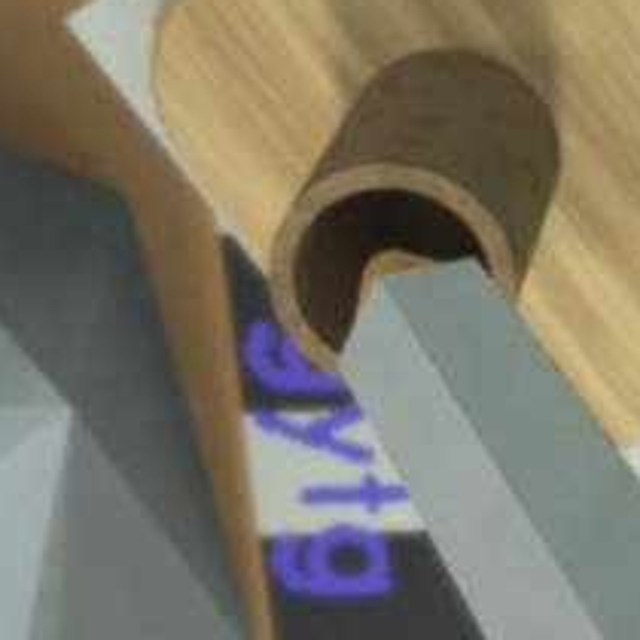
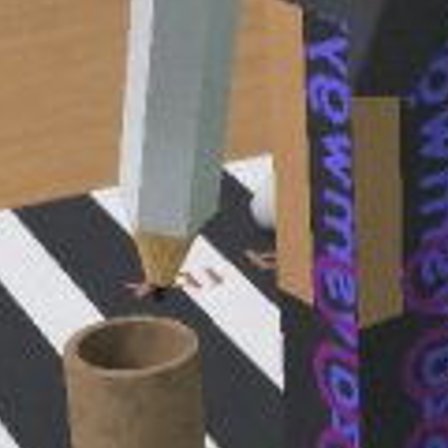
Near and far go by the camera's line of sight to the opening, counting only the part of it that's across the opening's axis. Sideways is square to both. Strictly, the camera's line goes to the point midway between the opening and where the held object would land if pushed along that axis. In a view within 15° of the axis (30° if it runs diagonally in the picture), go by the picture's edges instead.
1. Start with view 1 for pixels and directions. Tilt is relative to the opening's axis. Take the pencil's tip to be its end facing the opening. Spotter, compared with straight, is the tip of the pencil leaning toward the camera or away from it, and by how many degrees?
Away from the camera, 11°

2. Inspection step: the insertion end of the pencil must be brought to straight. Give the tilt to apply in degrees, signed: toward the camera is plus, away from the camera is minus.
11°

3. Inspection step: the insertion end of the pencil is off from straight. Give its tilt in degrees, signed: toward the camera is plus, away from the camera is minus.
-11°

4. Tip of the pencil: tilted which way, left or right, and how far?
20° to the left

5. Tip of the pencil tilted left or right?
Left

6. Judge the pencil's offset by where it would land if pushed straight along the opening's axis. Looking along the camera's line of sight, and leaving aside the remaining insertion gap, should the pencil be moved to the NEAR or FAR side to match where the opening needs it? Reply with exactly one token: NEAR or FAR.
FAR
